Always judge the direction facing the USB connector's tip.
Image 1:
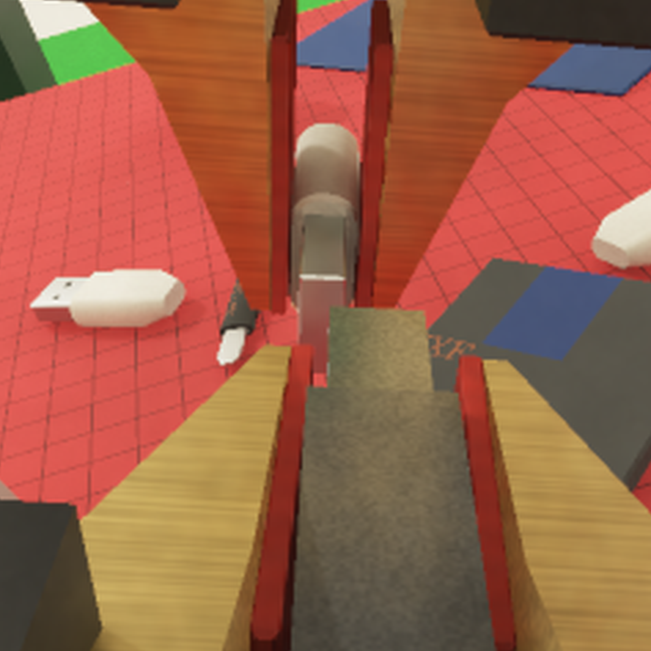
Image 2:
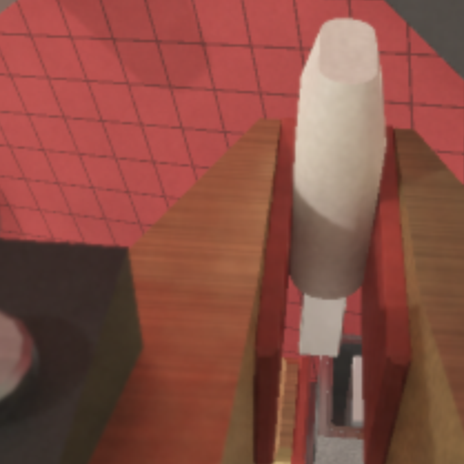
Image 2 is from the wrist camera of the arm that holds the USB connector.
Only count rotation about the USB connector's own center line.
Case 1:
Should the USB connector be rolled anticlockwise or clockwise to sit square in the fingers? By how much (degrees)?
0.0°
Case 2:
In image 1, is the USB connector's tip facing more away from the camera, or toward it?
toward
